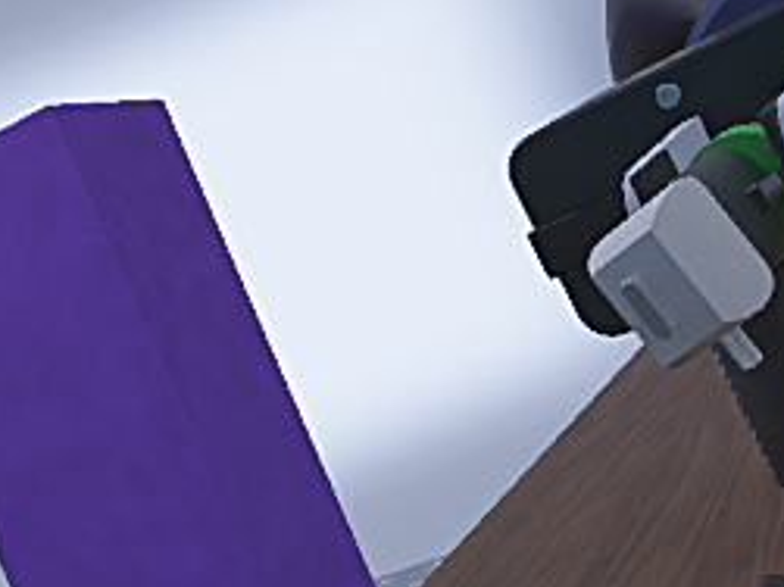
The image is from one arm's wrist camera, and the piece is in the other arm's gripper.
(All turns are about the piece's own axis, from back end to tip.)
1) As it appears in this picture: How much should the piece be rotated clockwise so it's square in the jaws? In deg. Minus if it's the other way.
+13
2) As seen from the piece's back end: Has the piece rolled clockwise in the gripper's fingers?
yes
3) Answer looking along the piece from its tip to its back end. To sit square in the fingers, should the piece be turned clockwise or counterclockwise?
clockwise
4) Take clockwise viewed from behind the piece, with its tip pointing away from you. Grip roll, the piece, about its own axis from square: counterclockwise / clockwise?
clockwise
